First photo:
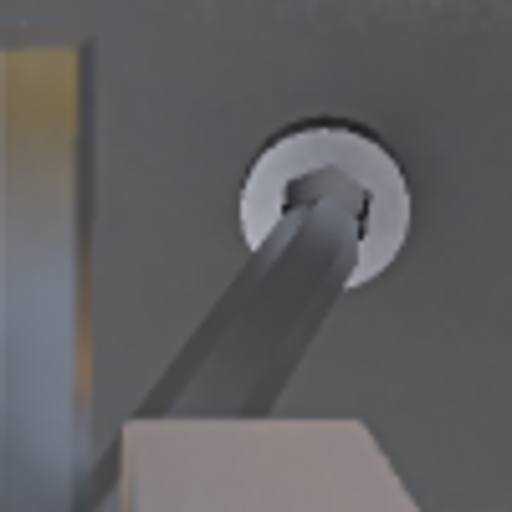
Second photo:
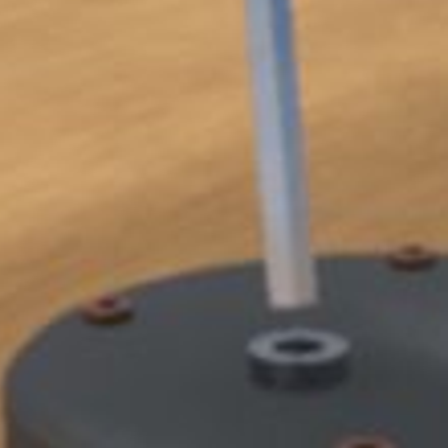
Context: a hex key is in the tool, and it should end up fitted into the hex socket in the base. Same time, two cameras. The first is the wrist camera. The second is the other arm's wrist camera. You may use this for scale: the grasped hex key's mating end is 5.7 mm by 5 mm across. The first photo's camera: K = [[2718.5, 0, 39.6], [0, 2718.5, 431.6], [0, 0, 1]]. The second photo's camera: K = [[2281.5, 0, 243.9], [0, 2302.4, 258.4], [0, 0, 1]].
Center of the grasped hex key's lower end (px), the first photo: [321, 237]
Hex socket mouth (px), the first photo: [325, 210]
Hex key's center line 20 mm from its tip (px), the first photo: [264, 322]
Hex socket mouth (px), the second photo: [298, 346]
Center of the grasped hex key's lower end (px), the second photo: [293, 305]
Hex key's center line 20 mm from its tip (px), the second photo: [277, 121]
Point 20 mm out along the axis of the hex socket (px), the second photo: [295, 167]
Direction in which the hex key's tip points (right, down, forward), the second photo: [0.09, 0.99, 0.13]
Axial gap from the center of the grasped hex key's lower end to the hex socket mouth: 5 mm
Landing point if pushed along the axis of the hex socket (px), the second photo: [293, 346]
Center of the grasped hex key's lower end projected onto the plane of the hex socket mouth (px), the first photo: [321, 218]
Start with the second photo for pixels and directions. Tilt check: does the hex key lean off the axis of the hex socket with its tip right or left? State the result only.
Right
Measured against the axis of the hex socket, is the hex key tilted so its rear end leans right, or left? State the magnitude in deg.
4 deg left
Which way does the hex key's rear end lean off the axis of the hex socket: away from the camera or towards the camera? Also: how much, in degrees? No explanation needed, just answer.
8 deg away
